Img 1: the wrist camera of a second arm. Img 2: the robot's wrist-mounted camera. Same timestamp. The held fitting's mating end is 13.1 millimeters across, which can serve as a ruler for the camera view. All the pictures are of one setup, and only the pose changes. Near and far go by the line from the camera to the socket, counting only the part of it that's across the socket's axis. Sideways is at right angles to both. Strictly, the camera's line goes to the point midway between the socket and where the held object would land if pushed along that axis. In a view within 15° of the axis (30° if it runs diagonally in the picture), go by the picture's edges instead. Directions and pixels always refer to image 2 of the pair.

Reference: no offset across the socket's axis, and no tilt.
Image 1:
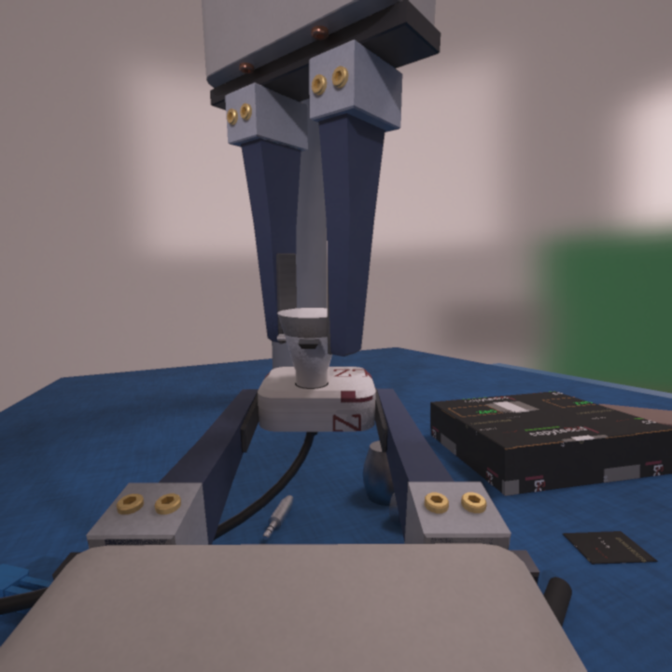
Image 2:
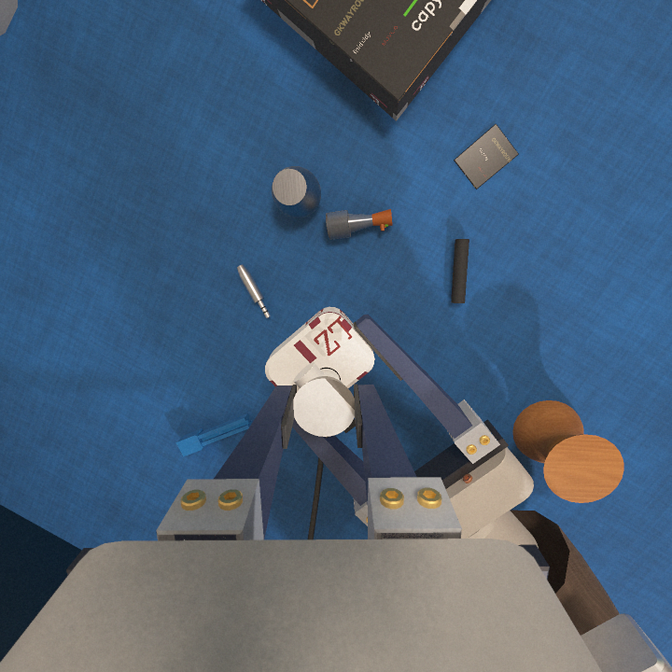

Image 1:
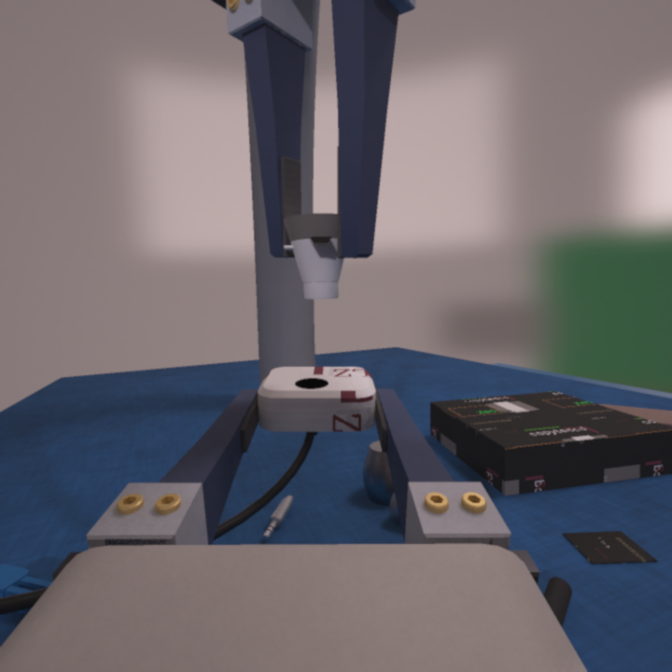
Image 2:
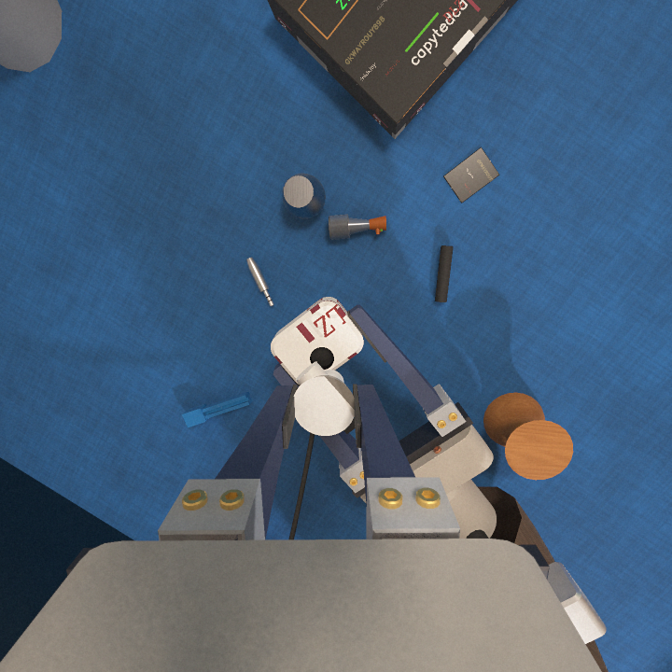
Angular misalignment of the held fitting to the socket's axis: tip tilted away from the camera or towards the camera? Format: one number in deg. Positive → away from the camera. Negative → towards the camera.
2.2
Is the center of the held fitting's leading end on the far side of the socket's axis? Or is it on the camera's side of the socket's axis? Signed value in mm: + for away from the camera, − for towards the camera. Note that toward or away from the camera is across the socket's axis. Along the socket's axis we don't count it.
-0.5

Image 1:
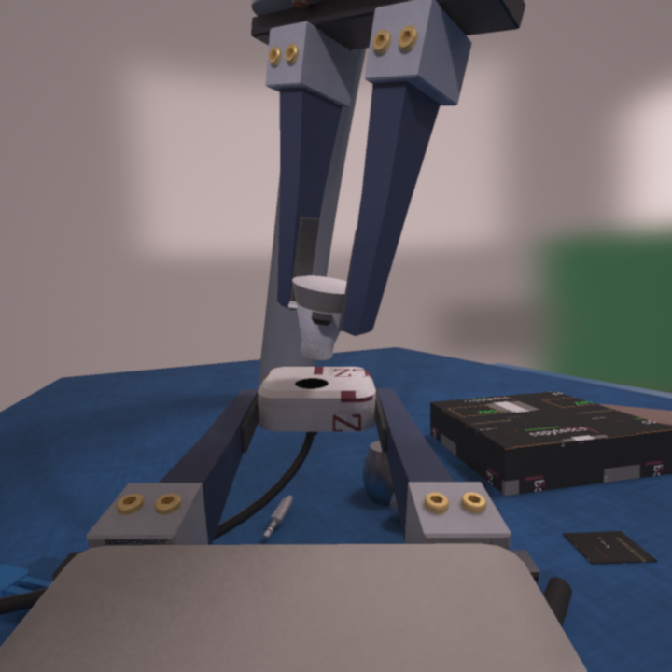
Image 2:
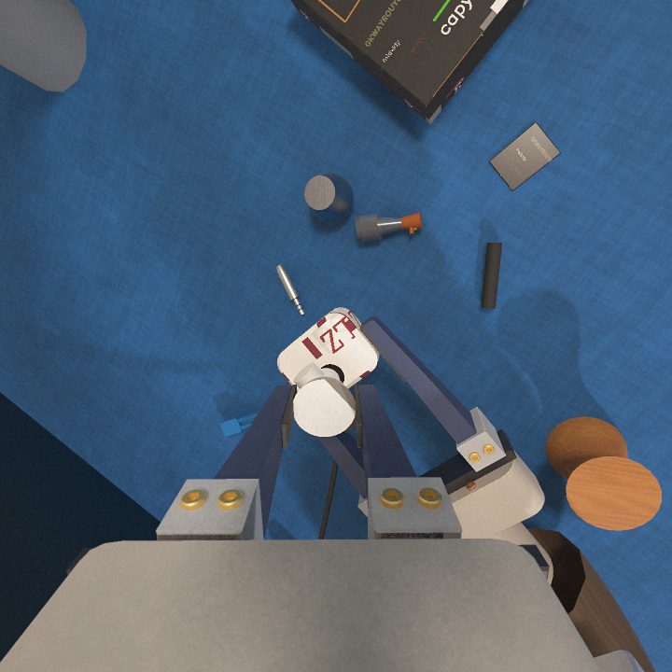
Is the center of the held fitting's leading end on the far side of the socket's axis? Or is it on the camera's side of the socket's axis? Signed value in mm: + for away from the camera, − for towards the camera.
-2.6

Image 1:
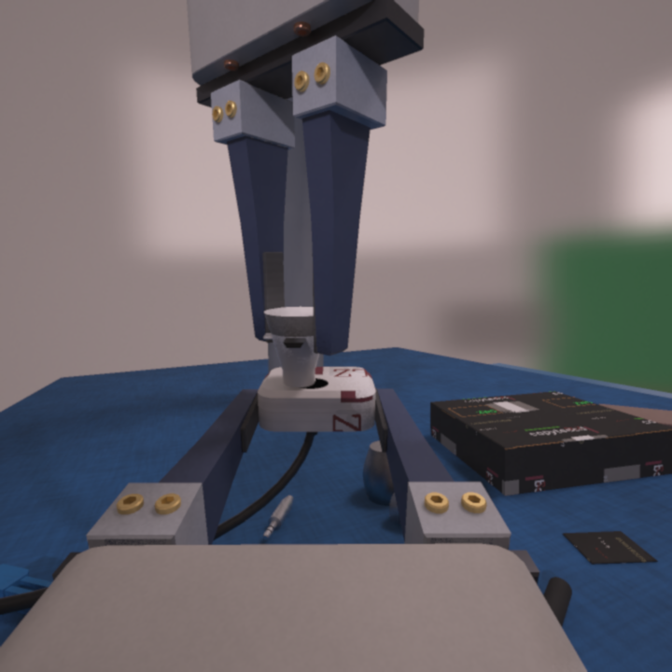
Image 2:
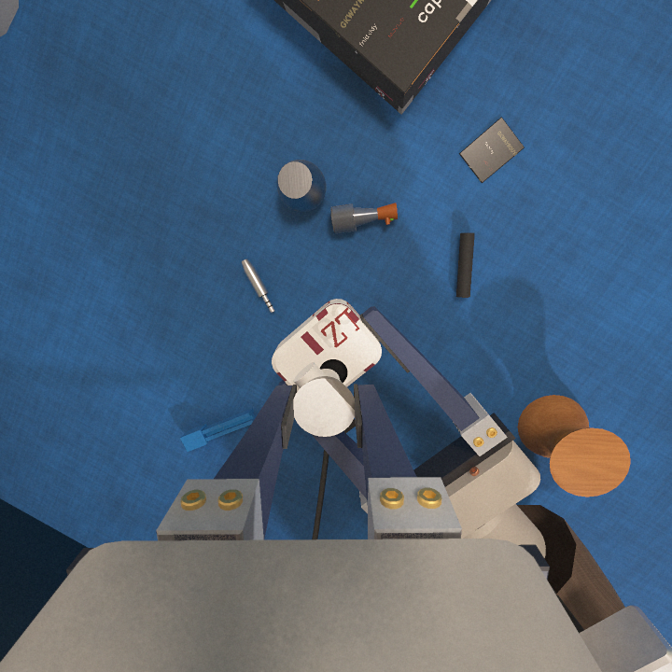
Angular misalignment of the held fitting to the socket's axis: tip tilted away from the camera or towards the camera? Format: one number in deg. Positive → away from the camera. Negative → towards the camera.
0.0
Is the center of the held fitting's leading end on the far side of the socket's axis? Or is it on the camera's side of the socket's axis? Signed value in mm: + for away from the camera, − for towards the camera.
4.1

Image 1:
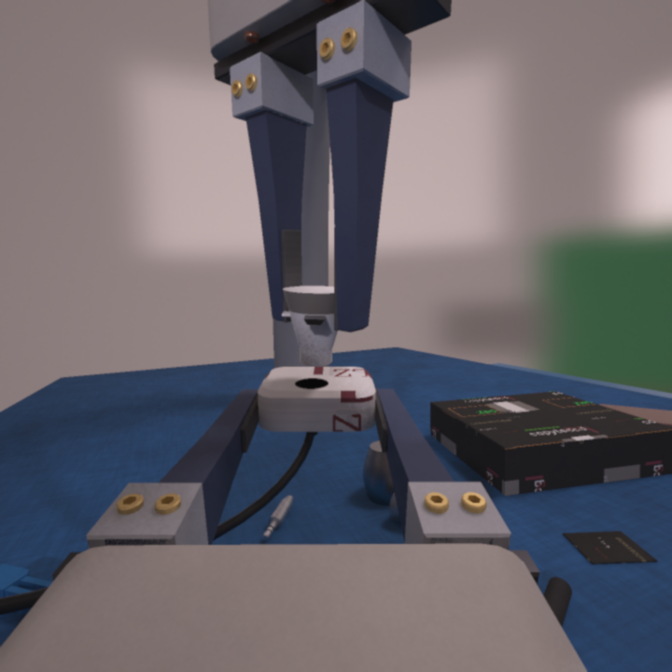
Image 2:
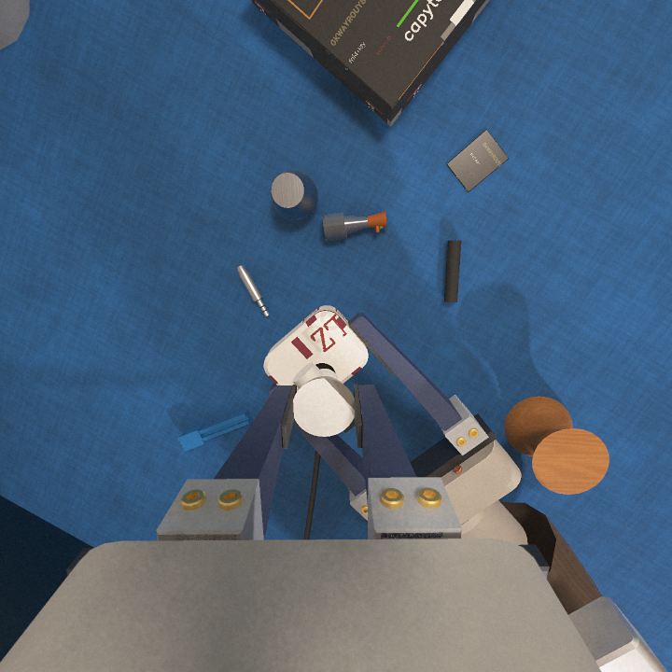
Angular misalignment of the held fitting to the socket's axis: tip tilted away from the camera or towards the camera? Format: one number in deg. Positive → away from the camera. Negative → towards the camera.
0.2
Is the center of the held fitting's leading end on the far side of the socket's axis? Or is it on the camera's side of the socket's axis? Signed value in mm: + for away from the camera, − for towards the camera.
-1.2

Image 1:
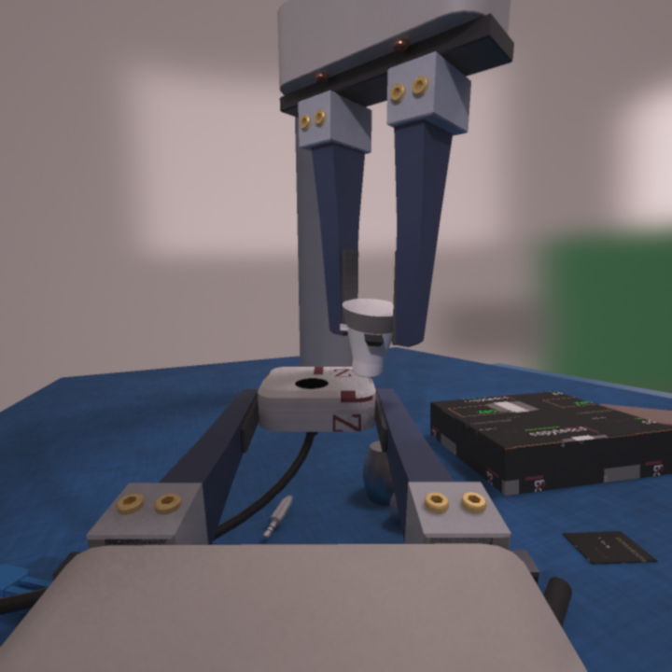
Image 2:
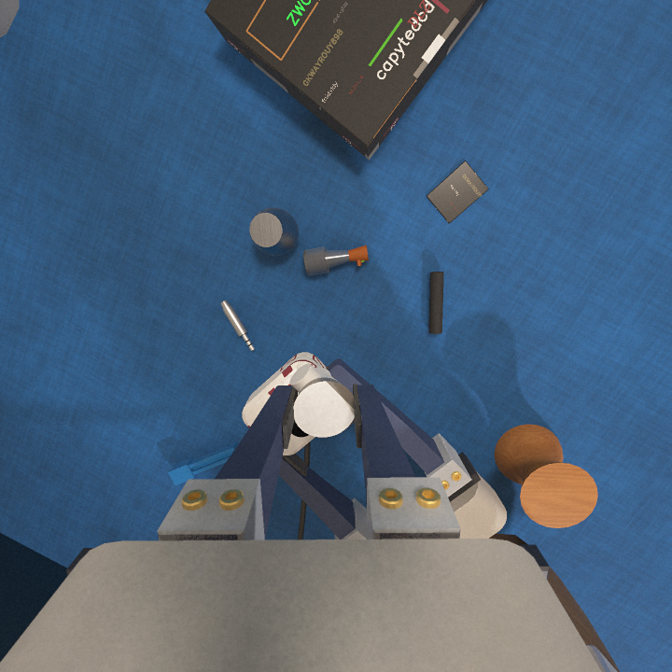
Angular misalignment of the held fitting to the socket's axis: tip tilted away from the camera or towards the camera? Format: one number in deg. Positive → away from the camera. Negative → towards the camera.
-2.2
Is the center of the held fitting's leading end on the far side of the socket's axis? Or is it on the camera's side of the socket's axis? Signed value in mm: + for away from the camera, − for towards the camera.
-26.1
